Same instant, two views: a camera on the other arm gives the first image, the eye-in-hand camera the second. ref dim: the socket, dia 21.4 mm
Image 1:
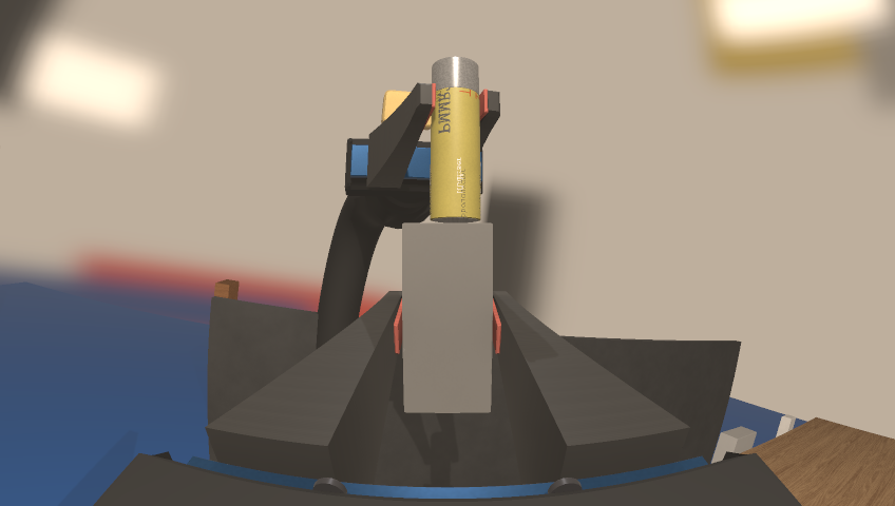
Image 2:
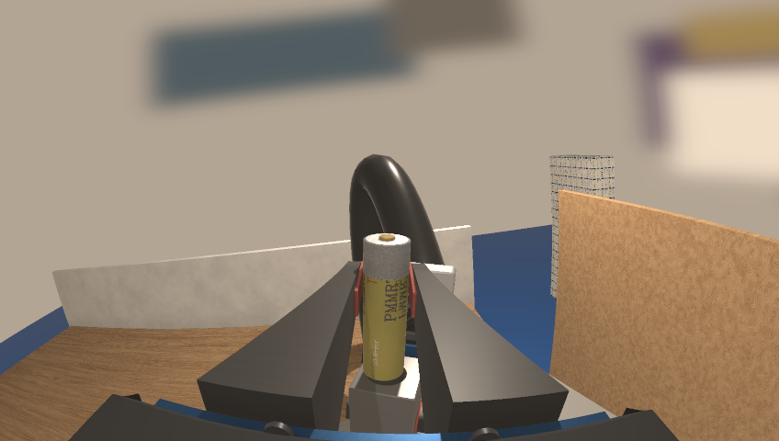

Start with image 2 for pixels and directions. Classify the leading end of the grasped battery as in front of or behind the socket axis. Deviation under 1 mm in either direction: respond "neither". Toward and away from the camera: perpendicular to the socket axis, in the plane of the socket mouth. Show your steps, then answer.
Image 2: tip at (383, 369), socket at (386, 372)
Image 1: tip at (455, 220), socket at (451, 227)
Let g be the gap along the axis, d the offset away from image 2's camera, and s the offset to the right in image 2
s ≈ -1.7 mm
In image 2 it looks 2.0 mm out along the axis: 0.79 g + 0.61 d = 2.0
In image 1 it looks 2.7 mm out along the axis: 1.0 g + 0.09 d + 0.02 s = 2.7
Solving: g = 2.8 mm, d = -0.3 mm
So: neither
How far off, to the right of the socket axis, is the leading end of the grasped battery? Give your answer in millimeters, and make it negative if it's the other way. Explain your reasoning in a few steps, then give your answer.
Tip at (383, 369), socket at (386, 372)
Gap along the axis ≈ 2.7 mm
Pushed straight in, it lands at (383, 373)
Its miss has a component of 3.2 px to the left
Scale that way ≈ 1.93 px/mm
Offset = 3.2 / 1.93 = 1.7 mm
So: -1.7
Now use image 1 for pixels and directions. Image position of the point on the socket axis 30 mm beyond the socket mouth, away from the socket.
(451, 156)
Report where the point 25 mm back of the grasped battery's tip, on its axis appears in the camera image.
(455, 161)
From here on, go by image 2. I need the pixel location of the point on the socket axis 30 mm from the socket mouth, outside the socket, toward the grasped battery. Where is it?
(388, 324)
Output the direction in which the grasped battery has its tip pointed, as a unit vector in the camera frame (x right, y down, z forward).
[-0.03, 0.98, 0.21]
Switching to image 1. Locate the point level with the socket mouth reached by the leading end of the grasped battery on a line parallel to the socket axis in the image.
(455, 227)
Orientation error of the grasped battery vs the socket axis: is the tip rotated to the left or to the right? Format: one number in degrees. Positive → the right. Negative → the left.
0
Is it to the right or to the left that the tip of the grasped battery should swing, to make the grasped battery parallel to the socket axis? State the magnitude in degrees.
0°
